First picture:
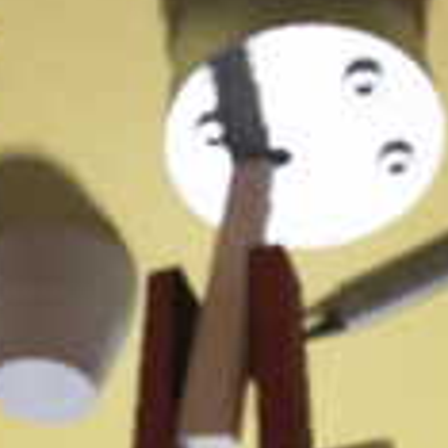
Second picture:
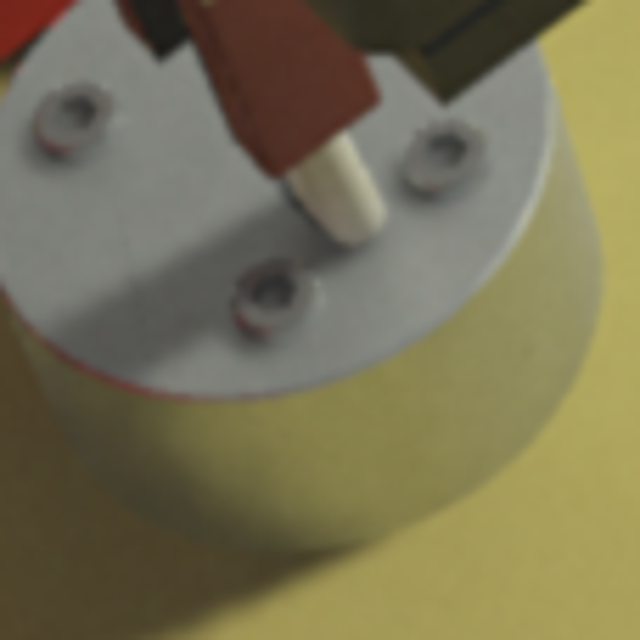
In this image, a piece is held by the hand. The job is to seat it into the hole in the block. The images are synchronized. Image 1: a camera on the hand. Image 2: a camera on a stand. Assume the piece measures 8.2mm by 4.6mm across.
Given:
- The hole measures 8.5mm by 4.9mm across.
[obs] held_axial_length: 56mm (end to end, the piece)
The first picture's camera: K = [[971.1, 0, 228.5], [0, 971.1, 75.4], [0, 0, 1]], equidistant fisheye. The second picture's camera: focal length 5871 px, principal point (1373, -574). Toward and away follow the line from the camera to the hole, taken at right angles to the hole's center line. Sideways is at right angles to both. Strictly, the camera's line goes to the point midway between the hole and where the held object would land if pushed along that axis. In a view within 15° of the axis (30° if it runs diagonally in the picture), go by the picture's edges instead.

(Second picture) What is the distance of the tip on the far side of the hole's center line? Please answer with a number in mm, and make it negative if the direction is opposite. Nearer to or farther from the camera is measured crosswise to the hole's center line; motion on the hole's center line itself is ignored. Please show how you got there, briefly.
The second picture: tip at (341, 201), hole at (321, 190)
The first picture: tip at (252, 173), hole at (269, 160)
Let g be the gap along the axis, d the offset away from the second picture's camera, and s the offset to the right in the second picture
s ≈ 1.1 mm
In the second picture it looks -1.3 mm out along the axis: 0.59 g + 0.81 d = -1.3
In the first picture it looks -2.9 mm across the axis (right is positive): 1.0 d - 0.07 s = -2.9
Solving: g = 1.7 mm, d = -2.8 mm
Final answer: -2.8

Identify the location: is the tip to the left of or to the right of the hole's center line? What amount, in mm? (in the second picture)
Right, 1.1 mm

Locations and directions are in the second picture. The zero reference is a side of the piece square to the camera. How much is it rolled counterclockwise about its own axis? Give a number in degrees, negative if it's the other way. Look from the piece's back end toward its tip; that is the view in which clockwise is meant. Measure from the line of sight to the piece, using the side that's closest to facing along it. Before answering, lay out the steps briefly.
Across its tip, its midline runs from (317, 220) to (364, 181)
Square to the camera, that would run from (314, 215) to (367, 186)
So it's rolled about 12° counterclockwise
Final answer: 12

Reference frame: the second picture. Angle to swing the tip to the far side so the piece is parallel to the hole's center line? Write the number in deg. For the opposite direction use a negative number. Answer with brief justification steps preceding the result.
Tip at (341, 201)
10 mm back along its center line: (310, 144)
If it were straight, that would be at (314, 128)
The difference has a component of 12.7 px to the near side
At about 10.59 px/mm, that's 12.7 / 10.59 = 1.2 mm
Its back end leans asin(1.2 / 10) = 7° that way, so its tip points to the far side
Final answer: -7
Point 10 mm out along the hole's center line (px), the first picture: (272, 201)
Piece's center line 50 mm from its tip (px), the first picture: (213, 409)
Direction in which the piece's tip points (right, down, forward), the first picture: [0.11, -0.50, 0.86]
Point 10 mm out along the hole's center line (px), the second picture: (294, 118)
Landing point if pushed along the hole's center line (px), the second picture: (345, 213)
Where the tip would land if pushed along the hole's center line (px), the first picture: (252, 166)
